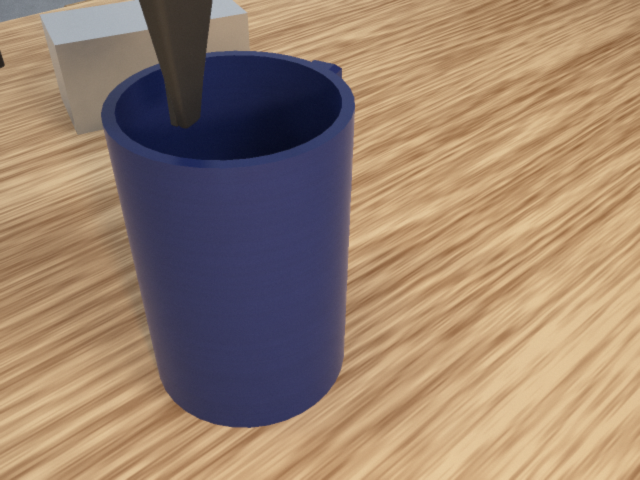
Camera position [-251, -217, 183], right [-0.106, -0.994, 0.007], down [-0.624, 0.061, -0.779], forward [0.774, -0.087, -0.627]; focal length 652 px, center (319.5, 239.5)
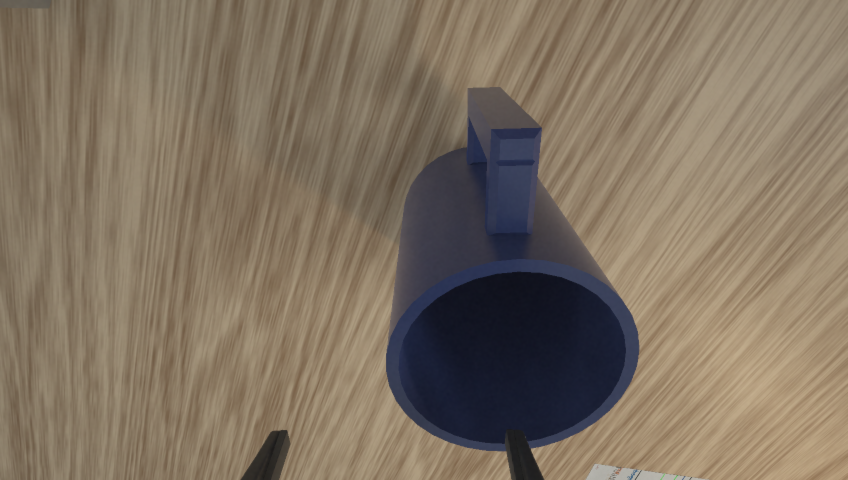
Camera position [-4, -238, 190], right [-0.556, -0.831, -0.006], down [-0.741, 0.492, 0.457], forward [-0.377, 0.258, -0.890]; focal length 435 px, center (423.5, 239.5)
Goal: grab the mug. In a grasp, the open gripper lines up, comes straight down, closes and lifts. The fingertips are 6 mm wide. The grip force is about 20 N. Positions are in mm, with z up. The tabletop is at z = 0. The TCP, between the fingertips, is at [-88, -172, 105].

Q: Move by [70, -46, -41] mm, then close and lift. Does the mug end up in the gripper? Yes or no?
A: No

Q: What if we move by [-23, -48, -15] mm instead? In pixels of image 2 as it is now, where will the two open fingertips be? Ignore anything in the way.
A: [468, 377] and [669, 376]

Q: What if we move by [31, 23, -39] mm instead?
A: [213, 316] and [388, 315]
